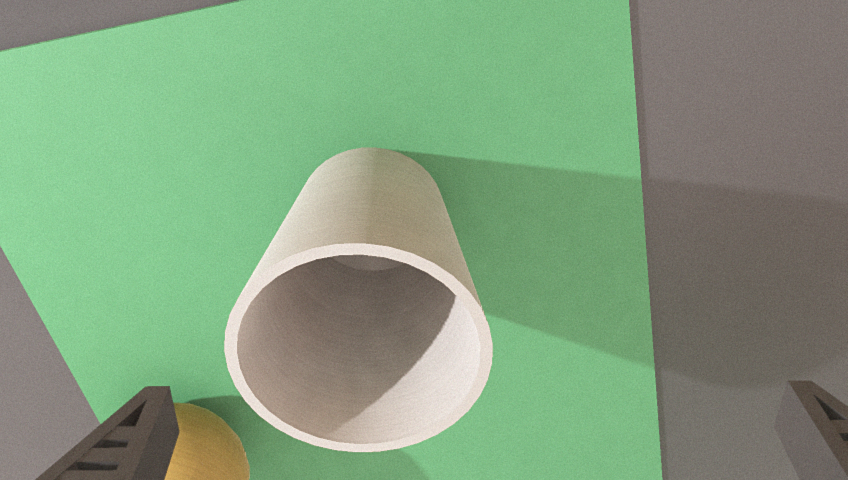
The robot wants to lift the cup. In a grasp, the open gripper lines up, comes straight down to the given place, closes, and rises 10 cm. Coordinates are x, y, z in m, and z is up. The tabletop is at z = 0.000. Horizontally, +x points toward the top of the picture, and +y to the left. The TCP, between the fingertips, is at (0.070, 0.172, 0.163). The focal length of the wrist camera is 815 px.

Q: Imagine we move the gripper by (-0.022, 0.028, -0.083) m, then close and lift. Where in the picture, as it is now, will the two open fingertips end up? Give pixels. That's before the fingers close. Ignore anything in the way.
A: (161, 256) and (541, 253)

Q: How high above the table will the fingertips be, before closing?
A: 0.080 m

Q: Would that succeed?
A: No.

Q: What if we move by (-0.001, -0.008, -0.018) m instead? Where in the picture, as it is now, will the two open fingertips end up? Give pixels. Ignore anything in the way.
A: (240, 344) and (783, 340)
